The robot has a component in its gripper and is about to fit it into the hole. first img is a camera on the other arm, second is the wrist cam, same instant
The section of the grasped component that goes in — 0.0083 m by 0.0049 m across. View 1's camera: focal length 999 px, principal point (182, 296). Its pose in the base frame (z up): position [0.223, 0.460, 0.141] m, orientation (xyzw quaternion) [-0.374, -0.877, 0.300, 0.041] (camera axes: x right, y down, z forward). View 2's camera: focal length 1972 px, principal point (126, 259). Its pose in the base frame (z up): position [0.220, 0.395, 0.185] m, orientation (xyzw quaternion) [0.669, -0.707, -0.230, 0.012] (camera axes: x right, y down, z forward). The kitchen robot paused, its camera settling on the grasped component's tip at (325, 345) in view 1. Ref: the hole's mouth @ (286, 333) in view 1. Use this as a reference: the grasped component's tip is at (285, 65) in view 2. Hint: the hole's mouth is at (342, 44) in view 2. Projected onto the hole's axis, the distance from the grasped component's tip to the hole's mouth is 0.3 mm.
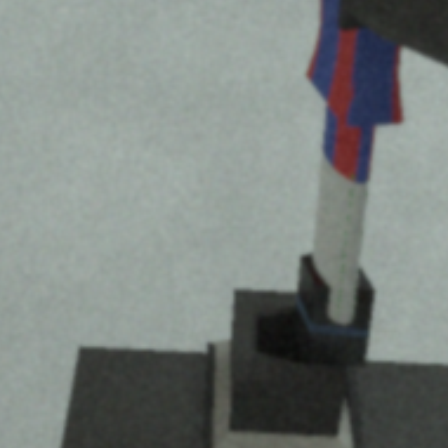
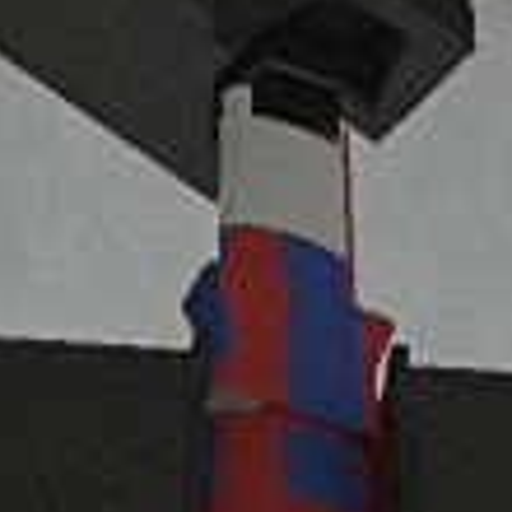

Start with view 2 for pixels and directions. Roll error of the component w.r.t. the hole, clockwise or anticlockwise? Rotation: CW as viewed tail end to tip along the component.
anticlockwise
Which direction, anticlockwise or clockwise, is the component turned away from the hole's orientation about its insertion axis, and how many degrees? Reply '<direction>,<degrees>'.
anticlockwise,12.1
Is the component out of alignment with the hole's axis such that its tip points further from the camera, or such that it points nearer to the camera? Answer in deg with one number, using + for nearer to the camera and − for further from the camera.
0.2
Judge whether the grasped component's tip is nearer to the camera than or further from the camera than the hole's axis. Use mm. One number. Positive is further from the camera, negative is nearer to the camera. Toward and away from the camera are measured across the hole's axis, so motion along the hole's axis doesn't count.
1.7
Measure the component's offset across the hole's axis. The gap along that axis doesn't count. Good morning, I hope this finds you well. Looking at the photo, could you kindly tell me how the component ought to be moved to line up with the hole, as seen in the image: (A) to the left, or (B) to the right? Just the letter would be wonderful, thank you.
B
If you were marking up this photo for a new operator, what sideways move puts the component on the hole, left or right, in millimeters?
Right, 3.7 mm
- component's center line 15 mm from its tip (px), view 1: (341, 201)
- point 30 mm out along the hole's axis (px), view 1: (320, 24)
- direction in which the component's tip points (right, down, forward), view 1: [-0.01, 0.84, 0.54]
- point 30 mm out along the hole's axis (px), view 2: (336, 363)
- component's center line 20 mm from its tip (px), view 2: (287, 266)
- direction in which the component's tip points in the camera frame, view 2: [0.05, -0.66, 0.75]
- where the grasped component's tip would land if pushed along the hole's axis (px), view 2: (286, 63)
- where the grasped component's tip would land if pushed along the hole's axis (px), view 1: (325, 347)
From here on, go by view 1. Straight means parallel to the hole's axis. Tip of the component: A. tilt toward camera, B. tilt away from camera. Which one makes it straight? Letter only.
B
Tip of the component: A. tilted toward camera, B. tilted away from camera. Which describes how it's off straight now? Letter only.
A
